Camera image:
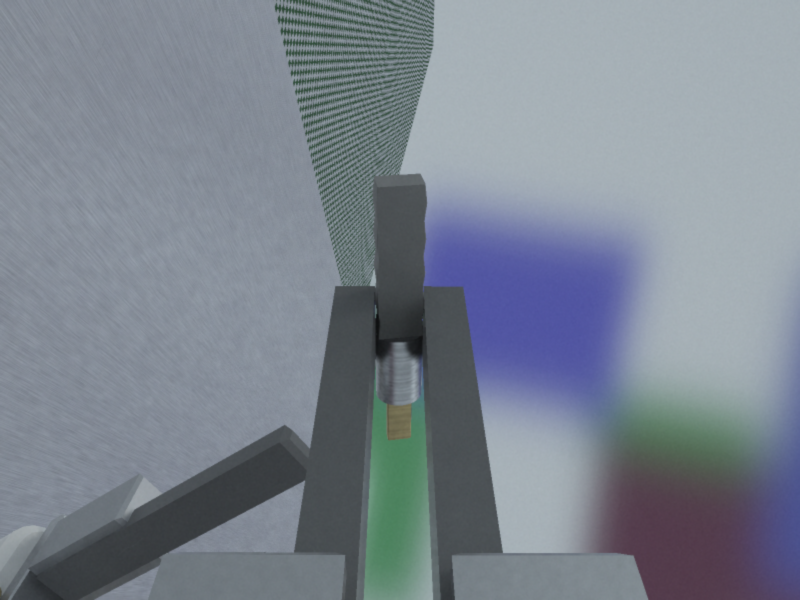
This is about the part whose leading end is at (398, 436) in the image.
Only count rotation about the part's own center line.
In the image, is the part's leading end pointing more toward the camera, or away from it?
Away

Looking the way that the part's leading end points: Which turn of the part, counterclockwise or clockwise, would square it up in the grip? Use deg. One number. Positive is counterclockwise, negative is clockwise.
-9

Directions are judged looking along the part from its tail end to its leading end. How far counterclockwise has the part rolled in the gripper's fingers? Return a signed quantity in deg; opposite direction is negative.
9
